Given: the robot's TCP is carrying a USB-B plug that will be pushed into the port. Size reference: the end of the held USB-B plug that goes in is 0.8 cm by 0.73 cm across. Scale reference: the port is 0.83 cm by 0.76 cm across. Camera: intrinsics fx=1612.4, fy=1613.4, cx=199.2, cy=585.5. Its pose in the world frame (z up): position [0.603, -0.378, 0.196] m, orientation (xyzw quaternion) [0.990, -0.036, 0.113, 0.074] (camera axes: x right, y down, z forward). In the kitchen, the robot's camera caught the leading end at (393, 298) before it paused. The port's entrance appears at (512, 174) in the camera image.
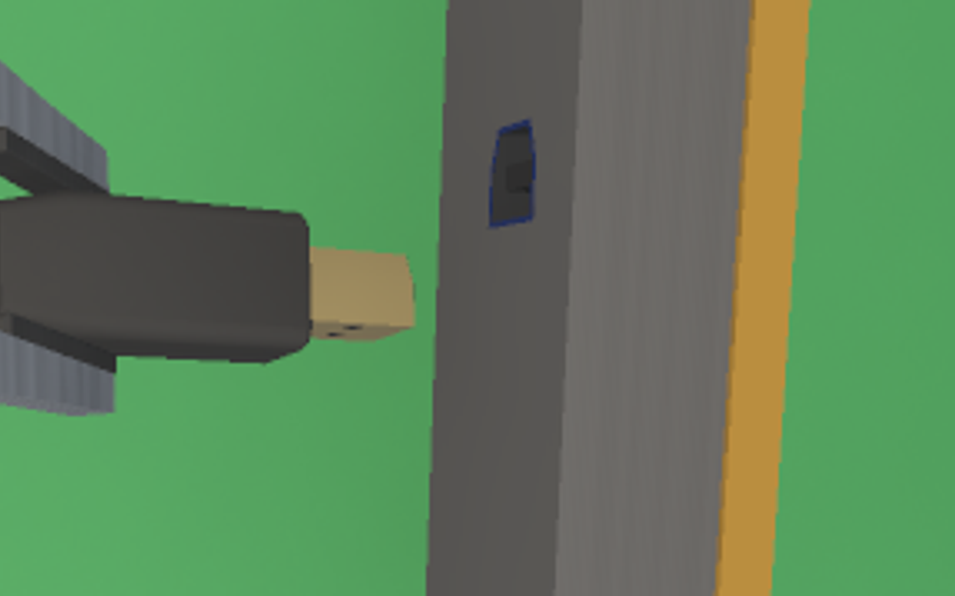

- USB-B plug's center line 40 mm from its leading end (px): (5, 269)
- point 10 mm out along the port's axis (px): (403, 169)
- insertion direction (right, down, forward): [0.97, -0.02, 0.23]
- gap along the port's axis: 3.5 mm
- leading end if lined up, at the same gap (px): (475, 172)
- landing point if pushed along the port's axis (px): (426, 299)
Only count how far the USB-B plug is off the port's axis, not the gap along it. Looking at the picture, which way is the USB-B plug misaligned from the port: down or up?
Down
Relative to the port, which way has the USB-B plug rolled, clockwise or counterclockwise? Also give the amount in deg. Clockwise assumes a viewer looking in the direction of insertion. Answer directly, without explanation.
counterclockwise, 10 degrees
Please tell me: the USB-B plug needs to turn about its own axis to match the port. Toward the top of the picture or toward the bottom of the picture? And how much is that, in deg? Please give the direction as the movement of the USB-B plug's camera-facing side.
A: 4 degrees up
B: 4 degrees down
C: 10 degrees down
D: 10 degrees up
C
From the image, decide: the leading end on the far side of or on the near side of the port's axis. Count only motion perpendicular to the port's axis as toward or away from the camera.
far side
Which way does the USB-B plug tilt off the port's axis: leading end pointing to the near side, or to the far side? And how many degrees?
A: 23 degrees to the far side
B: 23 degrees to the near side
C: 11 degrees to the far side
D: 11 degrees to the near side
C
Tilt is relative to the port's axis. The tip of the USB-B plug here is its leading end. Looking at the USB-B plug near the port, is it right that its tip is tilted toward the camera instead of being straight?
No
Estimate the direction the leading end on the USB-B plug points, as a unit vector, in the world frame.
[0.98, -0.10, -0.19]
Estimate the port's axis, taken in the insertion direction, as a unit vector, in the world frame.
[1.00, -0.07, 0.00]
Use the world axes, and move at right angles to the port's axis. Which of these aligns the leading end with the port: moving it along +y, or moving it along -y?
+y
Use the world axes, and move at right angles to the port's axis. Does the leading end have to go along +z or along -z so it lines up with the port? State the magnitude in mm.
+z, 19.5 mm
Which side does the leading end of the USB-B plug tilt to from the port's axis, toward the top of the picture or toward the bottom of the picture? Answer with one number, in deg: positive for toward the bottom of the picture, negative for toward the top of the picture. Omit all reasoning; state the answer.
3
